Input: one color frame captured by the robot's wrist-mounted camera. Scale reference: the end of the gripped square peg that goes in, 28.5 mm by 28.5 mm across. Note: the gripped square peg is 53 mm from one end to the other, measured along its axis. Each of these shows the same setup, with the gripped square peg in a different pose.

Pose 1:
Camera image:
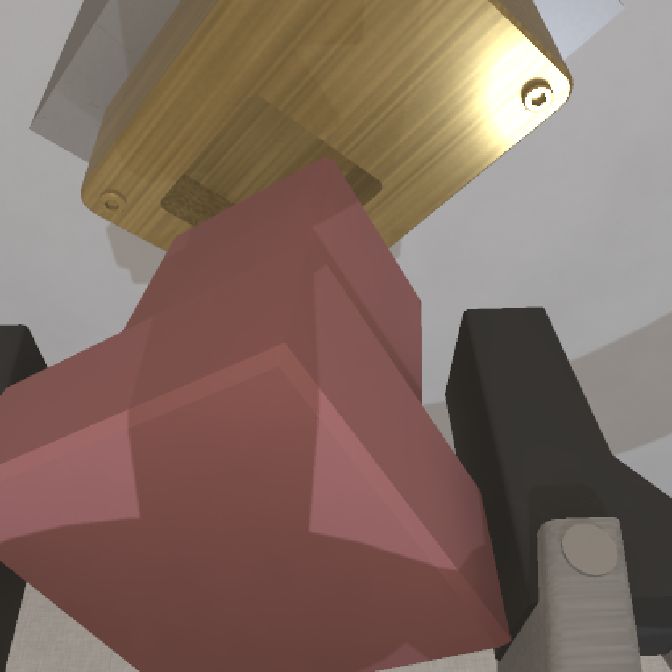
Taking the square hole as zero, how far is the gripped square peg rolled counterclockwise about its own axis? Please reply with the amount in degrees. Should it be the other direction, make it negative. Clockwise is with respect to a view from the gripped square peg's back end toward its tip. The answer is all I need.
-17.5
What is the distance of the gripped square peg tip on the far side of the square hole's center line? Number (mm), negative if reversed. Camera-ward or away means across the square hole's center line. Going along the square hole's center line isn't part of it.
-3.1
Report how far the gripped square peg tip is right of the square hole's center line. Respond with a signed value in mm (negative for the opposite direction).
4.6

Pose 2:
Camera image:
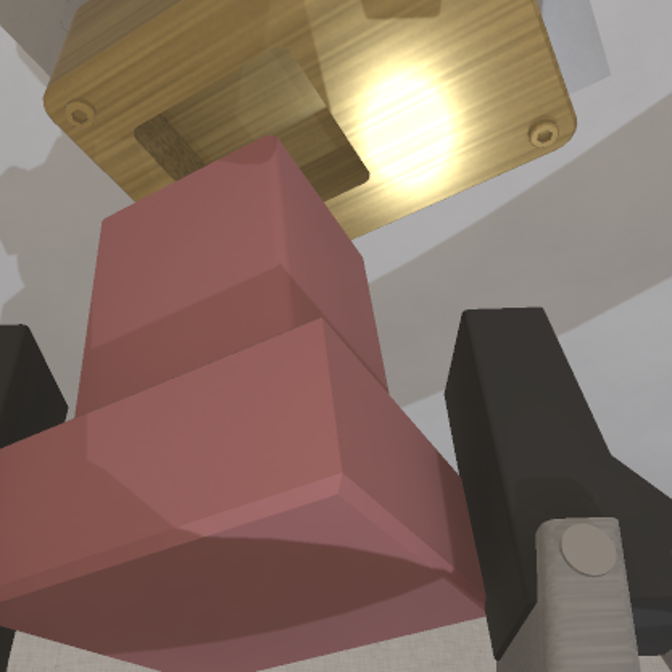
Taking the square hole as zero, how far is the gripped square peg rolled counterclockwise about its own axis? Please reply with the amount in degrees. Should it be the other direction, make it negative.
-2.0
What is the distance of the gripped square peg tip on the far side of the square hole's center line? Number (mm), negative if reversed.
1.0
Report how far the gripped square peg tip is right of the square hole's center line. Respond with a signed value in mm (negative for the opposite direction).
-2.1

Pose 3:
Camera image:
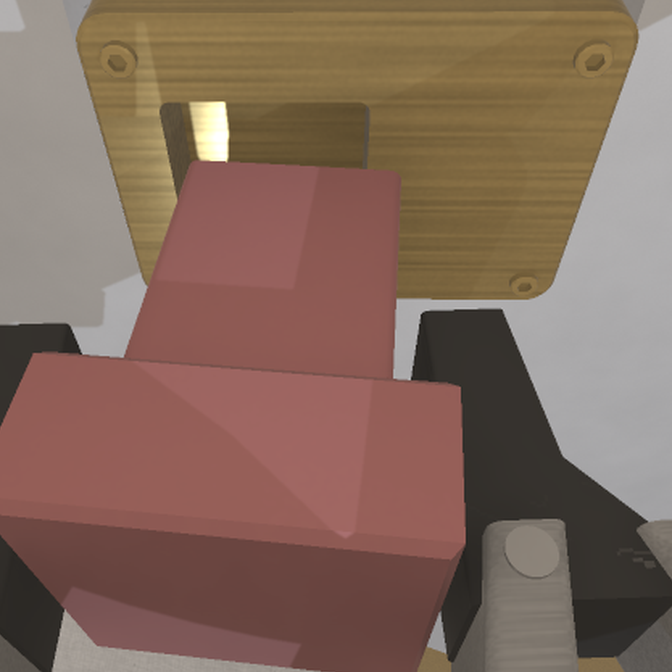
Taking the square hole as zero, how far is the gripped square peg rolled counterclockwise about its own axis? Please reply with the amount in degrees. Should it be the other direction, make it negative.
0.0
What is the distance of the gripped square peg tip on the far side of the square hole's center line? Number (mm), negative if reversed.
3.4
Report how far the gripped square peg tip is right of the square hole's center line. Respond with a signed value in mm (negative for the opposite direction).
4.7

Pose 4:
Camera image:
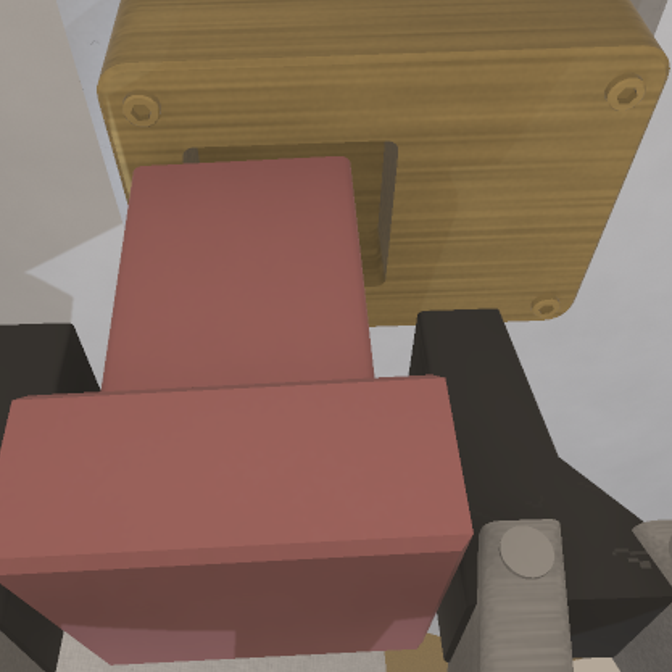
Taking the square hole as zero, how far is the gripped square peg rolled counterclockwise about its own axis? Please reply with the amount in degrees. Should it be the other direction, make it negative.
0.8
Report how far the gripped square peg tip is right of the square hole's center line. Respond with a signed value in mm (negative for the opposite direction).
-6.3

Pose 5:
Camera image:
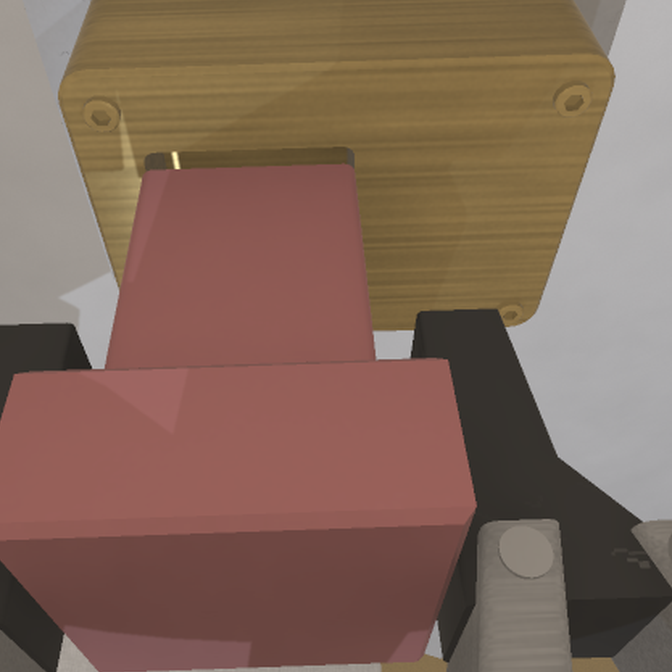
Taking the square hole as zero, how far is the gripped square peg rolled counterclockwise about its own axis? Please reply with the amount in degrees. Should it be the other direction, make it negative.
0.0
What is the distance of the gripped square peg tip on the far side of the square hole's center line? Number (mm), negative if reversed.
0.0
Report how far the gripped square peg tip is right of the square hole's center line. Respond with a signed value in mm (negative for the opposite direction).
0.0

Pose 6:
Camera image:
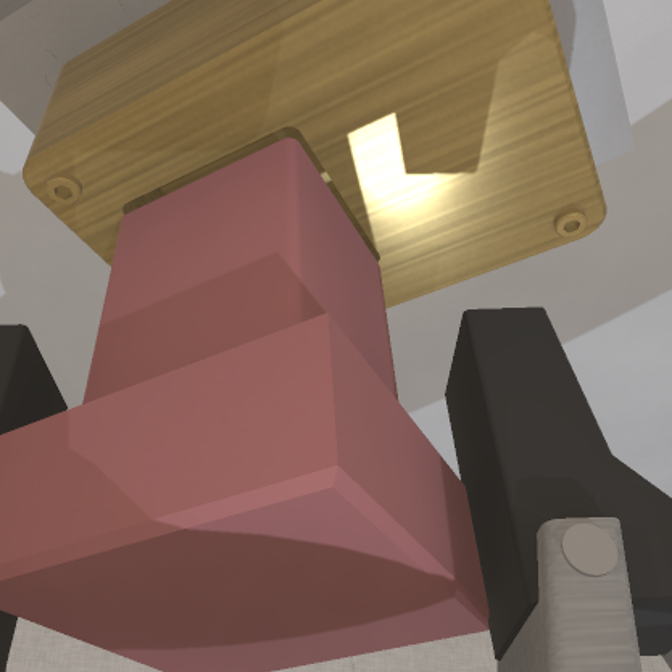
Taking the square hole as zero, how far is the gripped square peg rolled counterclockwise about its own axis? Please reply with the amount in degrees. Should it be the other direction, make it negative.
0.0
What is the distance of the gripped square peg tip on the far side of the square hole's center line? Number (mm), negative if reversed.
0.0
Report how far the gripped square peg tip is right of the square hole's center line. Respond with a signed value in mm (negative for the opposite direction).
0.0
